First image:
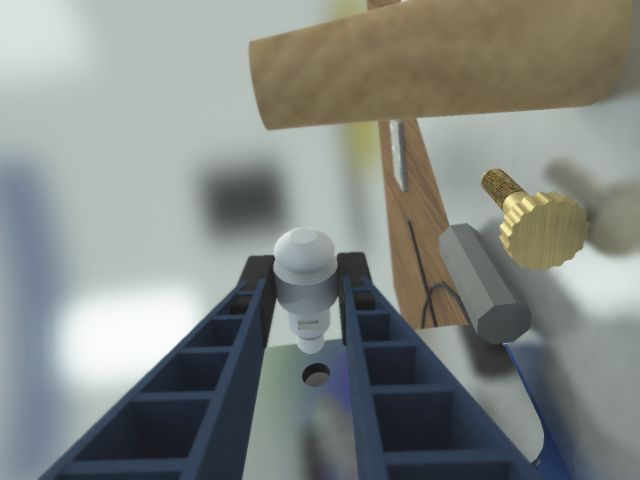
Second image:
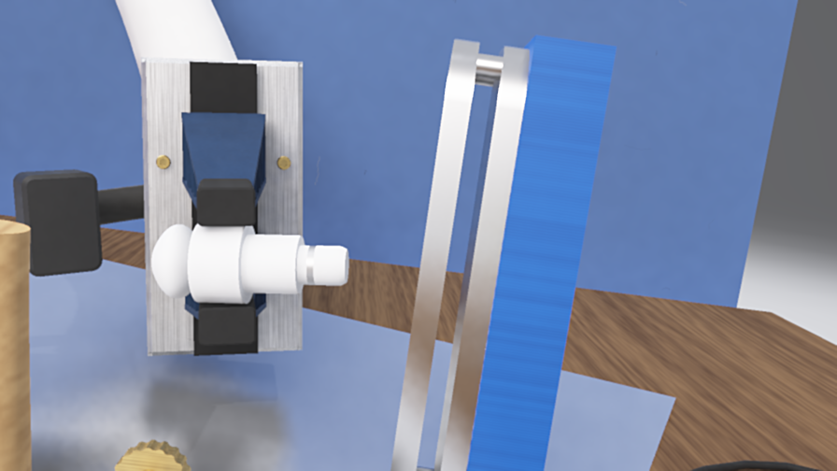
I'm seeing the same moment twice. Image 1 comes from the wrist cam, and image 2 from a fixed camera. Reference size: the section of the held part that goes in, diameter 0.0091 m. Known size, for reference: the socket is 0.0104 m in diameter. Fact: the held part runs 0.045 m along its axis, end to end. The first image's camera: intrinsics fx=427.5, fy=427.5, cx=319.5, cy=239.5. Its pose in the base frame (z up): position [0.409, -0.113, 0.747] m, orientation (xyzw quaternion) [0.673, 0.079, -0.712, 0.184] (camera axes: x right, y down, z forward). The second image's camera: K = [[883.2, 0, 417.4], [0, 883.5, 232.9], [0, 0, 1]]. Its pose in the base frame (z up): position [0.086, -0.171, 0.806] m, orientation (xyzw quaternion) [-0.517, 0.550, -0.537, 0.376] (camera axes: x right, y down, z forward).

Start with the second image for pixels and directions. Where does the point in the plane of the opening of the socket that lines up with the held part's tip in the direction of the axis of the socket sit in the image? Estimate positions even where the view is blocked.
[420, 277]
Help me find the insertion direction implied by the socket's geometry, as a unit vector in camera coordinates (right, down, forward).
[0.99, 0.15, -0.03]
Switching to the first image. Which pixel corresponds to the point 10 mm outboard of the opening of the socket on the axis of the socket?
[311, 356]
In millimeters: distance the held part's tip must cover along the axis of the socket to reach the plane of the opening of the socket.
17.4 mm
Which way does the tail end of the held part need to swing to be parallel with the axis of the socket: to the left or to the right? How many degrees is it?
Left, 7°
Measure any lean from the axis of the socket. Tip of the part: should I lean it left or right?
Right.
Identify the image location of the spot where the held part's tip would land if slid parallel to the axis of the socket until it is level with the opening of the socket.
[319, 376]
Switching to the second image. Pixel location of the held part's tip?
[346, 266]
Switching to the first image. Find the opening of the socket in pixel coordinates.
[316, 374]
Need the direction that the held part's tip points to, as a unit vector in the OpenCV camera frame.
[0.03, 0.82, 0.57]
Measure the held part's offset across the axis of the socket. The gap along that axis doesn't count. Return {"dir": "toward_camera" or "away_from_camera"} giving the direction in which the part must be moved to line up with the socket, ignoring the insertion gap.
{"dir": "away_from_camera"}
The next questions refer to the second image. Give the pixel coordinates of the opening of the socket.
[420, 273]
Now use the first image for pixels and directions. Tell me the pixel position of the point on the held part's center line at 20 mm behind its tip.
[308, 301]
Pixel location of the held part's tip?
[311, 344]
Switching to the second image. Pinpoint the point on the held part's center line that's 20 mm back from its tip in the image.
[261, 263]
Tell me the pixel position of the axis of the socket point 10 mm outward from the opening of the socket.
[378, 267]
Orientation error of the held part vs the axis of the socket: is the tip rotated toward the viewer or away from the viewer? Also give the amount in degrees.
Toward, 1°
